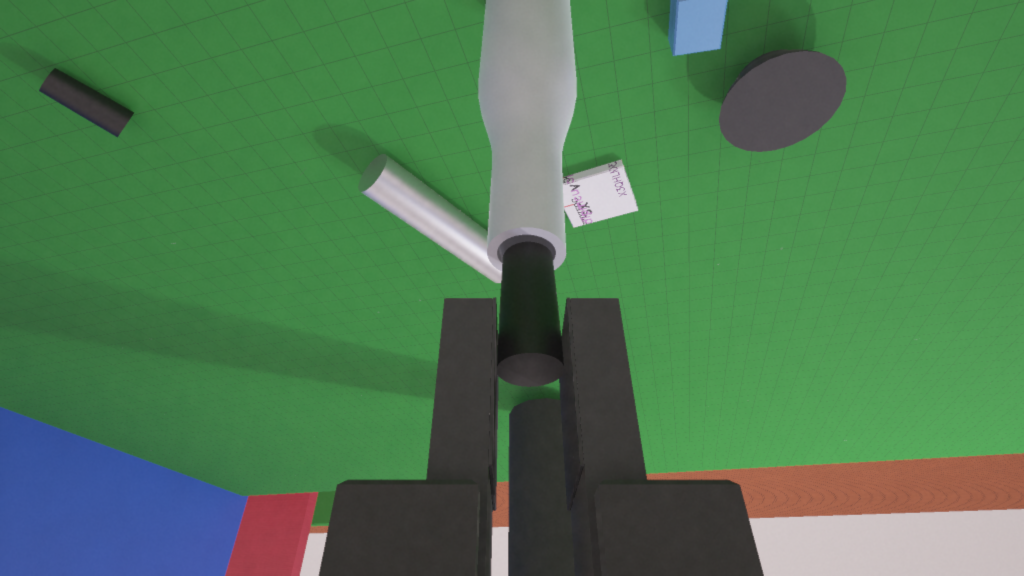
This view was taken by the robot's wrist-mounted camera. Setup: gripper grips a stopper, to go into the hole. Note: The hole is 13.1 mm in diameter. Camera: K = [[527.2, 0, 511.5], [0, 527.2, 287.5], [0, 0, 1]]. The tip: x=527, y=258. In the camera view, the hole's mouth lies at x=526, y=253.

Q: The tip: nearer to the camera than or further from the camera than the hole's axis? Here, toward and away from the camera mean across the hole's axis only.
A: Further
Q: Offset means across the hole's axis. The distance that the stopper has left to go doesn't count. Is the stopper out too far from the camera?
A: Yes
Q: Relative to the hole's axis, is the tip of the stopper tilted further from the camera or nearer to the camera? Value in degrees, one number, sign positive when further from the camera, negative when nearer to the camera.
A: 3
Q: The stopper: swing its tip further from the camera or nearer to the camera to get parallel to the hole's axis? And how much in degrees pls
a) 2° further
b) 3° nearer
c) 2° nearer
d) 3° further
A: b
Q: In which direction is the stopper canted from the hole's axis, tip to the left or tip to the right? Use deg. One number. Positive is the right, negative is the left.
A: -1
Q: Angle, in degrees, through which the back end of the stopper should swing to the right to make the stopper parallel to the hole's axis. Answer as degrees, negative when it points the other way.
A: -1
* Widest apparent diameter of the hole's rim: 59 px
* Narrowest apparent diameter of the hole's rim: 37 px
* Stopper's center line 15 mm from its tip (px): x=529, y=313
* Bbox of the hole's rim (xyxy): [497, 234, 555, 271]
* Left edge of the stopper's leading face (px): x=502, y=259
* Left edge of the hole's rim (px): x=496, y=253
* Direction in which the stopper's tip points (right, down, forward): [0.00, -0.78, 0.62]
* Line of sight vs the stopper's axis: 49°
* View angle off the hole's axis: 51°
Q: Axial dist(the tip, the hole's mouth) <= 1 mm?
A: Yes
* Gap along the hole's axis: 0.5 mm
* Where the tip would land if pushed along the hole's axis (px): x=527, y=257
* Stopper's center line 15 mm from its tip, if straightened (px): x=527, y=315
